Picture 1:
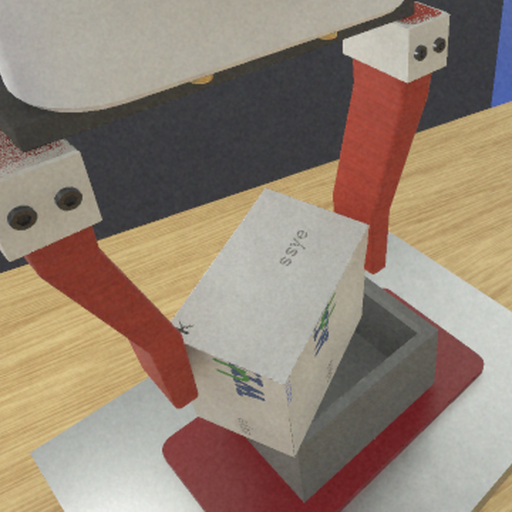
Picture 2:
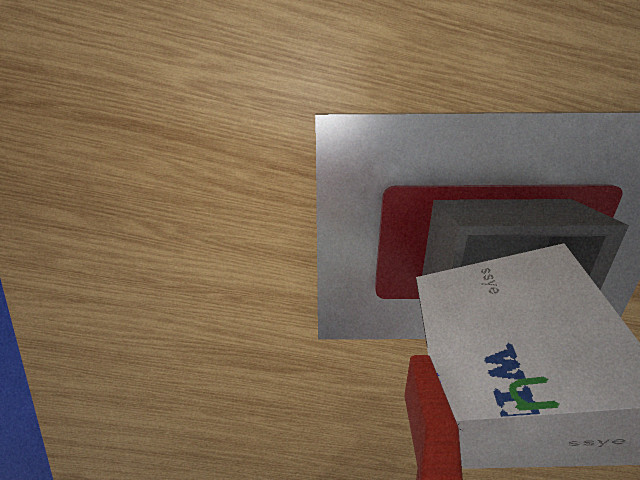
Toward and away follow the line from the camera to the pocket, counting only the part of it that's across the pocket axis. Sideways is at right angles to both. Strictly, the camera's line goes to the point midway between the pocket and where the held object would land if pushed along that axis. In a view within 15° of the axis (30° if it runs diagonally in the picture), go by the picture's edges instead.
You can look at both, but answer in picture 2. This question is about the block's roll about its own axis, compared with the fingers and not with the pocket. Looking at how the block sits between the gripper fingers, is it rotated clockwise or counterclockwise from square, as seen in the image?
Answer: Counterclockwise
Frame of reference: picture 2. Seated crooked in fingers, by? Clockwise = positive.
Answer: -25°
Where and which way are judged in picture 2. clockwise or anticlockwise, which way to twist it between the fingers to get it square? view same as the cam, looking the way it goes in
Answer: clockwise
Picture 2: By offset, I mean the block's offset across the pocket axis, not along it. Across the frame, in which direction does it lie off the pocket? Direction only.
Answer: left
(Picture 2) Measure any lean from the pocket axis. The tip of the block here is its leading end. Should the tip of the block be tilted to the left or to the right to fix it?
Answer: The tip should be tilted to the left.
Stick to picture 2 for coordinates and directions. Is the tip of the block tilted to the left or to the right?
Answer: The tip is tilted to the right.
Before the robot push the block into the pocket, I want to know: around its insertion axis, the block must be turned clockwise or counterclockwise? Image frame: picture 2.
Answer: Clockwise
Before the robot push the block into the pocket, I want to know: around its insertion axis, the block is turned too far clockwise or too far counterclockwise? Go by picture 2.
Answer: Too far counterclockwise
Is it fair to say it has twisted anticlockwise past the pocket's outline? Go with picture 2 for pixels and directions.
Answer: Yes
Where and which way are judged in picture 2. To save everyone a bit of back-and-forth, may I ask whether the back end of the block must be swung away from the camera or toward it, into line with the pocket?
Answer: Toward
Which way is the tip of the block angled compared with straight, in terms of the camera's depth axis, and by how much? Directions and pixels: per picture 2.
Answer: Toward the camera, 3°
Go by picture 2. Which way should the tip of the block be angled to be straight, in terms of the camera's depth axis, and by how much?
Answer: Away from the camera, 3°
